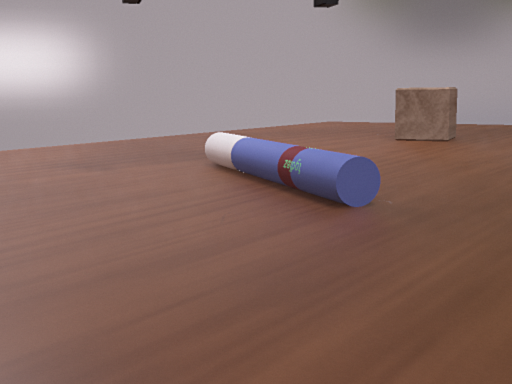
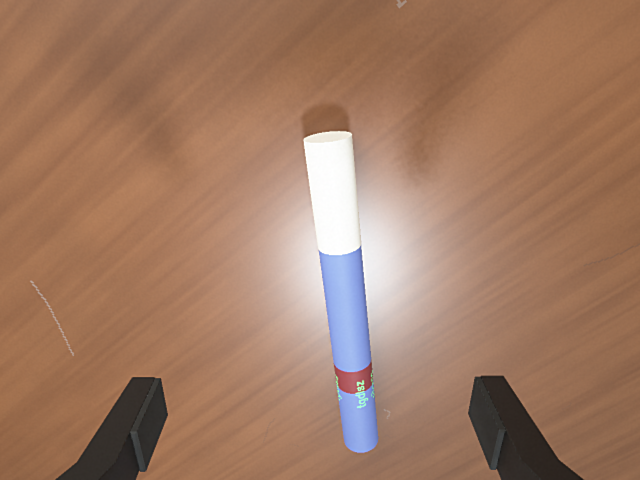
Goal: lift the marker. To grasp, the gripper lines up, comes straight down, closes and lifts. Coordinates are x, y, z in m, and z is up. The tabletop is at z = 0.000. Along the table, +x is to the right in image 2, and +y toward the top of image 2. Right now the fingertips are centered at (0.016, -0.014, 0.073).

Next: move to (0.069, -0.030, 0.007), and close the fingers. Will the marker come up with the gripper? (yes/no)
no

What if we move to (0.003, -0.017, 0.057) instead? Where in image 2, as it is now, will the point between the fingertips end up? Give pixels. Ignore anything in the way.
(271, 362)

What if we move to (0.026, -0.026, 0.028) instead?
(345, 328)

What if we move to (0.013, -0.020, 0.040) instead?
(307, 333)

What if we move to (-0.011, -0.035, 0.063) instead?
(225, 427)

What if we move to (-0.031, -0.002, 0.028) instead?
(172, 268)

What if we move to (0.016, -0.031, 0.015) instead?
(317, 319)

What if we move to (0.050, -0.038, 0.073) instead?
(444, 463)
